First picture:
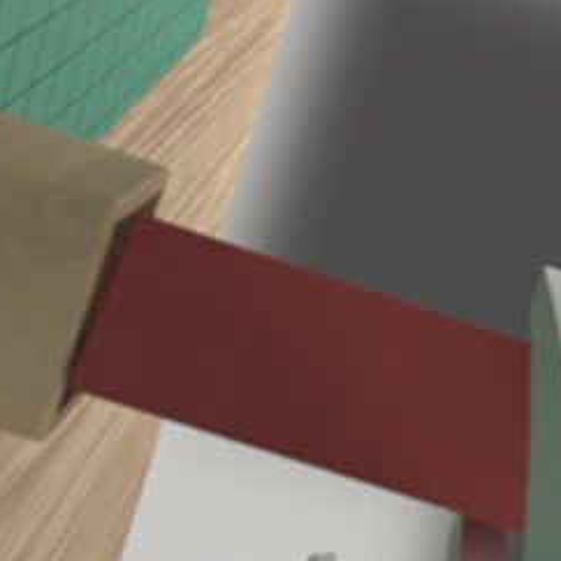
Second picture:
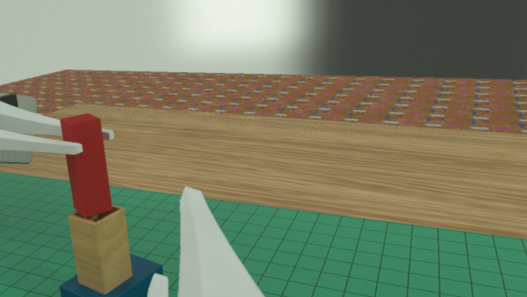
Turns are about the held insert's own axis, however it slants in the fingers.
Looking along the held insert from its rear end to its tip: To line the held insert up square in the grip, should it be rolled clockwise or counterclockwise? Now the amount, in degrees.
Counterclockwise, 27°
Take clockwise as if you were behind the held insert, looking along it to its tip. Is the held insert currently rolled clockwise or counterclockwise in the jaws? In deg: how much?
Clockwise, 27°
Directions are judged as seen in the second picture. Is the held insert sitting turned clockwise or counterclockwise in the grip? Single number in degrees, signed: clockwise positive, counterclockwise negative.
+27
